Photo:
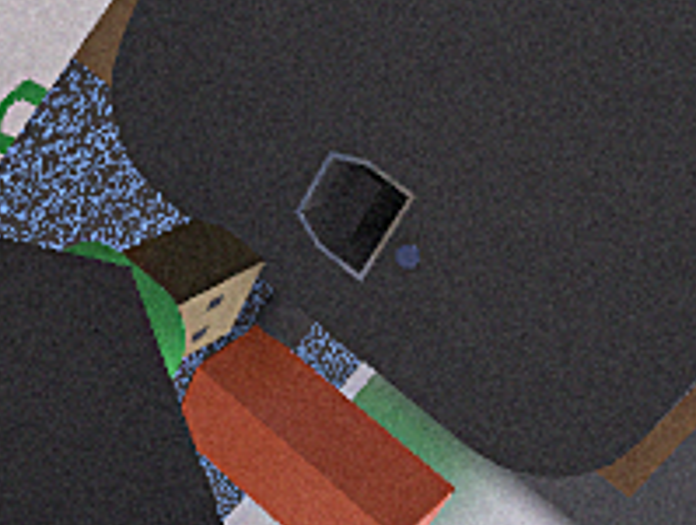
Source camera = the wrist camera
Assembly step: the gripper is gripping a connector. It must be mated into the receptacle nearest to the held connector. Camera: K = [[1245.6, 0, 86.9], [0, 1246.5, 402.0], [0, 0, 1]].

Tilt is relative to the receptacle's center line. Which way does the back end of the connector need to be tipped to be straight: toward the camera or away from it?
The back end needs to be tipped toward the camera.
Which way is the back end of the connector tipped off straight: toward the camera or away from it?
The back end is tipped away from the camera.
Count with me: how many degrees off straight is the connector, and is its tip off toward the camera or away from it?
6 degrees, toward the camera.
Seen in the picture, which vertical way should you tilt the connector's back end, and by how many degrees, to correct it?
Up, 4°
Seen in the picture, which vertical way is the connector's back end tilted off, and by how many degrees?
Down, 4°
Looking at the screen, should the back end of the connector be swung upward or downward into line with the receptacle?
upward
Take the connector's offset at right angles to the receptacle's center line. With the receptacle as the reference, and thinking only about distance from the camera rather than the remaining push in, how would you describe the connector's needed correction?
Closer to the camera
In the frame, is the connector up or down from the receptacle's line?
It's down from the line in the frame.
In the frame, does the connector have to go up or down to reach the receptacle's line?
It has to go up in the frame.
